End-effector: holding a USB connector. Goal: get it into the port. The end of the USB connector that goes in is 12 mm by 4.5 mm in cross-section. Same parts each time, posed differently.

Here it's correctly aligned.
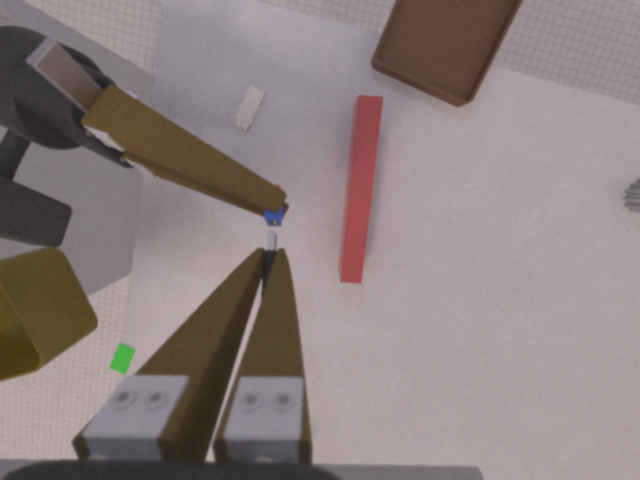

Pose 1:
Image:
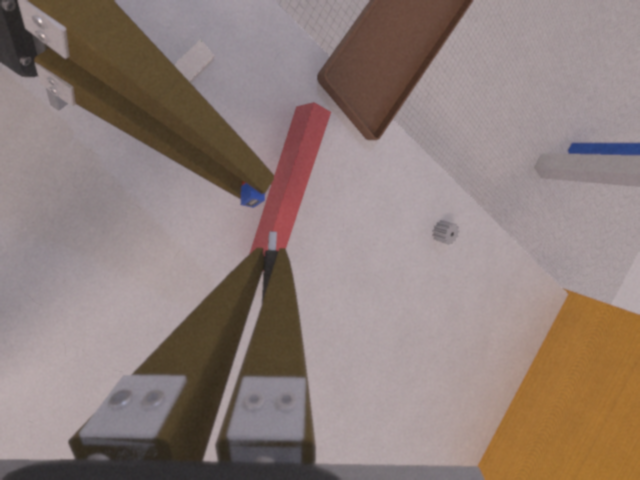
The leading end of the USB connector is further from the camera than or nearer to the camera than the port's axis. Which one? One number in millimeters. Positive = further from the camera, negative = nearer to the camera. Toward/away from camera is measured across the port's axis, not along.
+6

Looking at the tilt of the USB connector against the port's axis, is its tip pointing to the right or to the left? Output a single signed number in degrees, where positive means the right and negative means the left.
0

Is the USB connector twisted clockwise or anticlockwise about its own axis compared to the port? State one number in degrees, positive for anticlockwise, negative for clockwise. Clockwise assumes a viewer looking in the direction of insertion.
+24

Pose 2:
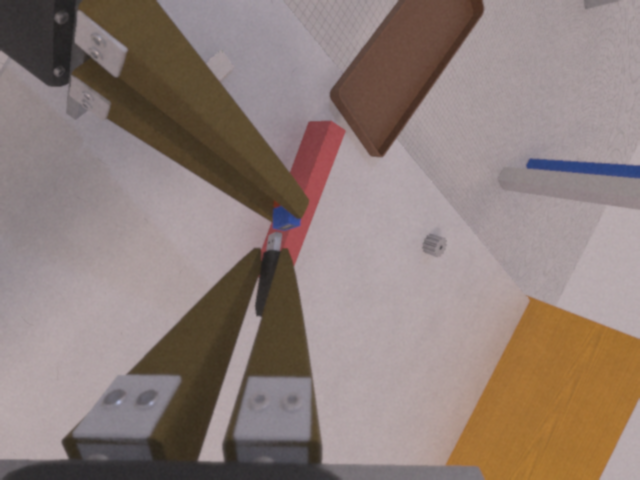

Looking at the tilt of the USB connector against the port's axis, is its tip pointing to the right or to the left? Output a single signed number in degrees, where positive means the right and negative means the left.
+5

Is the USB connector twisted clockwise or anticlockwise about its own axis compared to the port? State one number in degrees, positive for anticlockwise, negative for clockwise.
+10

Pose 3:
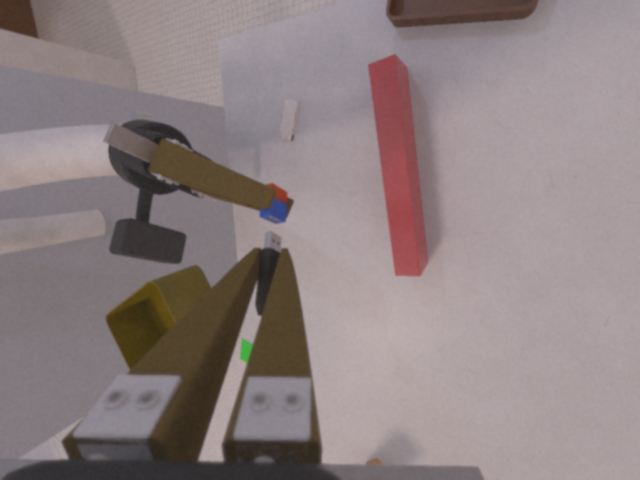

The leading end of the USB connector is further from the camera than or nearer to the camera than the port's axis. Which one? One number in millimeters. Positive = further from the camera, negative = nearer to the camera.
-4

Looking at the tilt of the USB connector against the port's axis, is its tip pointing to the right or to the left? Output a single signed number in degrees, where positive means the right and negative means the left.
+1

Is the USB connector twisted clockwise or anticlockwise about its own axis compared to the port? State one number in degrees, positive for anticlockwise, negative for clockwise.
-2

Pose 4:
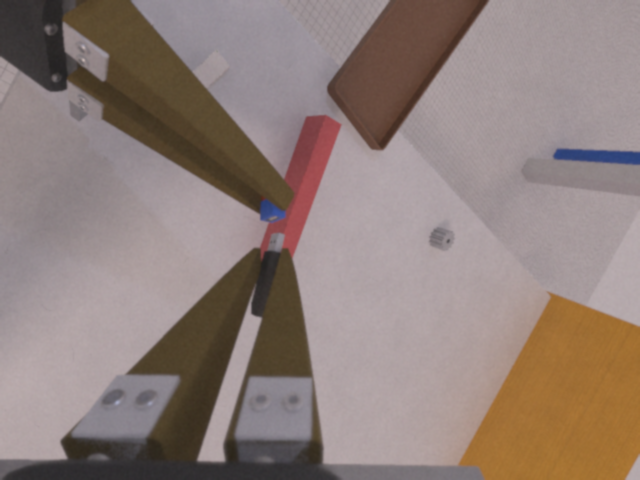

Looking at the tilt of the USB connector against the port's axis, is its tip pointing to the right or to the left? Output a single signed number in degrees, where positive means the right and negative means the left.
+10

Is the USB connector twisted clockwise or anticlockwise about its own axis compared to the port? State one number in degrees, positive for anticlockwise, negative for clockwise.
+6

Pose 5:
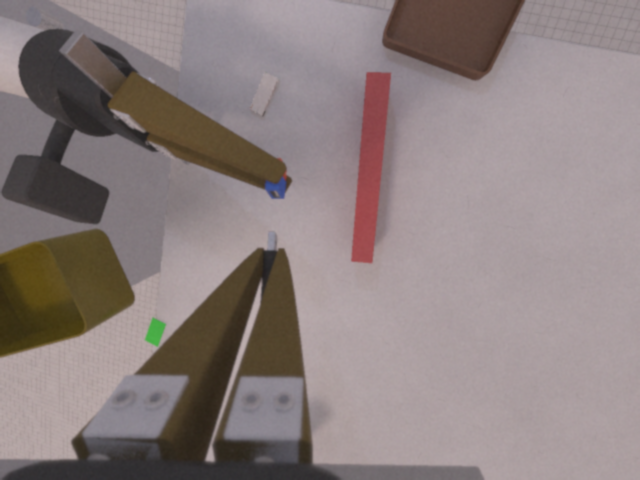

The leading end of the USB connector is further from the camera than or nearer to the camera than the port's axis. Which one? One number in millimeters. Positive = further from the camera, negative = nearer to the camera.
-5

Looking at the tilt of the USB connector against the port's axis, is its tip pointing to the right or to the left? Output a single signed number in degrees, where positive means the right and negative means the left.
-1

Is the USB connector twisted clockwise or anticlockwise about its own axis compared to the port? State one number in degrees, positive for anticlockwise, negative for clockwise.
-7

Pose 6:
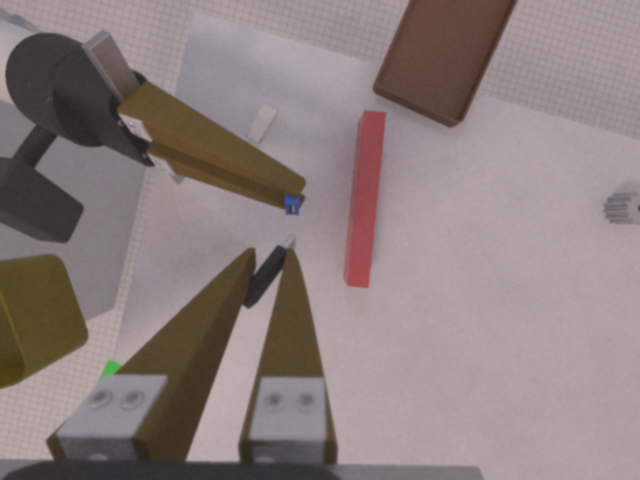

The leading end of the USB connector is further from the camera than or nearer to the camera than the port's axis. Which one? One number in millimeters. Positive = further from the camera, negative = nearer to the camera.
+2

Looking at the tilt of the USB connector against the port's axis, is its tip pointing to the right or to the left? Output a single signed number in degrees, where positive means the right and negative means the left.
+31

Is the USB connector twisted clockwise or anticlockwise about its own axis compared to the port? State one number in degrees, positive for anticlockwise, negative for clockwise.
+3

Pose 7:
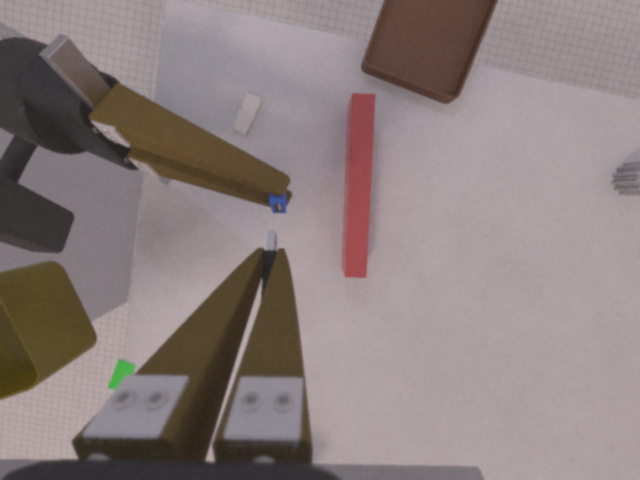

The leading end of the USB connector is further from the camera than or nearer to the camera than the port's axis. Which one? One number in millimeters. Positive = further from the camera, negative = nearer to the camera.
+2

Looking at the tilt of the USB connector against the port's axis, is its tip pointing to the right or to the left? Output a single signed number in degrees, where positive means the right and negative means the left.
+2

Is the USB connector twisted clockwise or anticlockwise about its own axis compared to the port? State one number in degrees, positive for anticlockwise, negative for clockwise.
0
